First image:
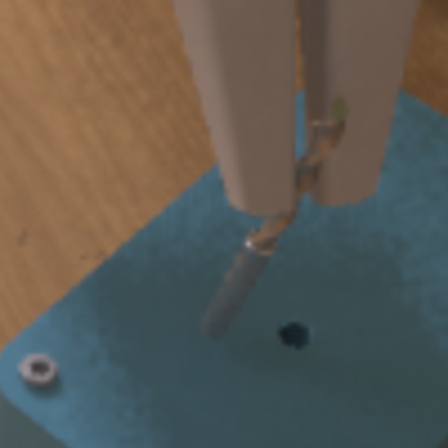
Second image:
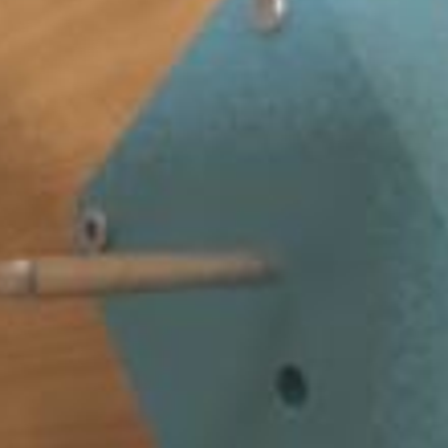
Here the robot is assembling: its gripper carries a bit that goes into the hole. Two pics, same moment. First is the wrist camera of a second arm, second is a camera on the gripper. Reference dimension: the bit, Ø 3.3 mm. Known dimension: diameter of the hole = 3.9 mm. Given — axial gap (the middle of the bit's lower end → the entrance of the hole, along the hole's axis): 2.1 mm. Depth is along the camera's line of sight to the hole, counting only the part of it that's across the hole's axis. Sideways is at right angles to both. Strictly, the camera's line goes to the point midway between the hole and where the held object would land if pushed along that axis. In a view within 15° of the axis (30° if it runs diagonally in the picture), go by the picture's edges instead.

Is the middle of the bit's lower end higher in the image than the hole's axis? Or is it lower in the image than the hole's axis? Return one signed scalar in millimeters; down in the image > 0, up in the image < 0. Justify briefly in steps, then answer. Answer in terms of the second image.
Leading end at (276, 267), hole at (290, 388)
Gap along the axis ≈ 2.1 mm
Pushed straight in, it lands at (295, 266)
Its miss has a component of 121.8 px up in the image
Scale that way ≈ 11.54 px/mm
Offset = 121.8 / 11.54 = 10.6 mm
So: -10.6

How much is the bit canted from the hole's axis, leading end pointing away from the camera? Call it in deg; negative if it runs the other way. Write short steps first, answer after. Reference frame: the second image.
Leading end at (276, 267)
20 mm back along its center line: (60, 277)
If it were straight, that would be at (81, 279)
The difference has a component of 24.2 px farther from the camera
At about 6.9 px/mm, that's 24.2 / 6.9 = 3.5 mm
Its back end leans asin(3.5 / 20) = 10° that way, so its leading end points closer to the camera
So: -10

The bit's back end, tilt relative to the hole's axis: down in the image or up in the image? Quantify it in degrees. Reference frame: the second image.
Up, 1°

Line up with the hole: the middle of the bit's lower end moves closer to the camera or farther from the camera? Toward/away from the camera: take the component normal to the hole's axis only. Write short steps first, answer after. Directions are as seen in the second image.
The second image: leading end at (276, 267), hole at (290, 388)
The first image: leading end at (212, 329), hole at (296, 334)
Let g be the gap along the axis, d the offset away from the second image's camera, and s the offset downward in the second image
s ≈ -10.6 mm
In the second image it looks -0.1 mm out along the axis: 0.76 g + 0.65 d + 0.03 s = -0.1
In the first image it looks -3.0 mm out along the axis: 0.63 g - 0.58 d + 0.52 s = -3.0
Solving: g = 2.1 mm, d = -2.1 mm
So: Farther
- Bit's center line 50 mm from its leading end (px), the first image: (335, 115)
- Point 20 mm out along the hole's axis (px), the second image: (100, 411)
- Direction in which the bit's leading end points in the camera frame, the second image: [0.90, -0.06, 0.43]
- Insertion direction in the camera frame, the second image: [0.81, -0.07, 0.58]
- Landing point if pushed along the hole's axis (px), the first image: (209, 338)
